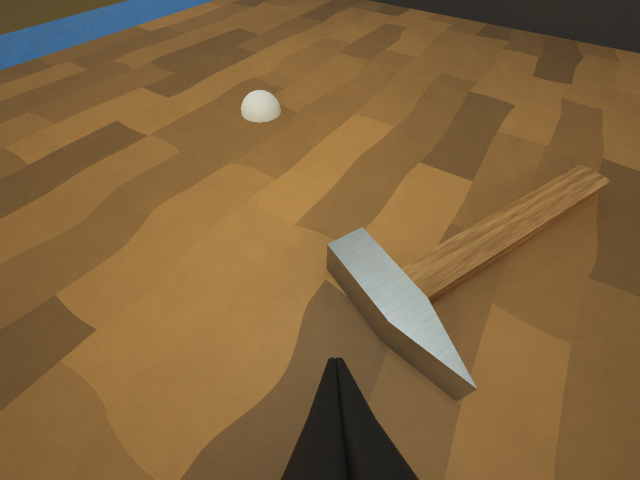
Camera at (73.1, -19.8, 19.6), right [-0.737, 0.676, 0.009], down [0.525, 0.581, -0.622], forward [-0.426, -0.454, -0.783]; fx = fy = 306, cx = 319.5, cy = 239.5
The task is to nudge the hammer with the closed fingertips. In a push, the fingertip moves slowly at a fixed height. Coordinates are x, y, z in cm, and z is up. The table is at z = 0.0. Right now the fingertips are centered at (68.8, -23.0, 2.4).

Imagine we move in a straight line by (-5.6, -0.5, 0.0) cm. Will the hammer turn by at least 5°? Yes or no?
No

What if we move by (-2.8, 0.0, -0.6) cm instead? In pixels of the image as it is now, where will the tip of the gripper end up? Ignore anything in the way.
(368, 331)
